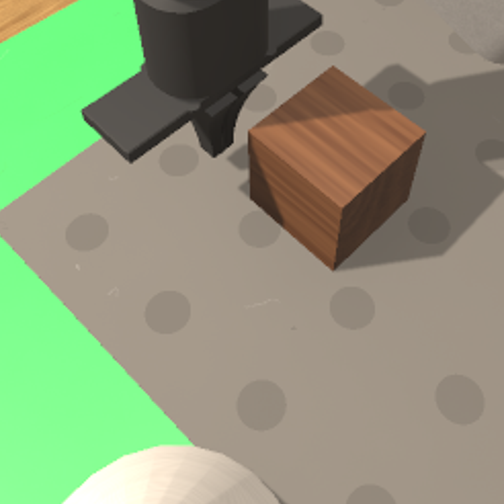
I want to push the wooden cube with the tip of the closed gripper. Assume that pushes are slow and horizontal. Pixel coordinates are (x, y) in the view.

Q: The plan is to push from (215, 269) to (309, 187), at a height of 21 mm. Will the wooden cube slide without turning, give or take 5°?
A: Yes
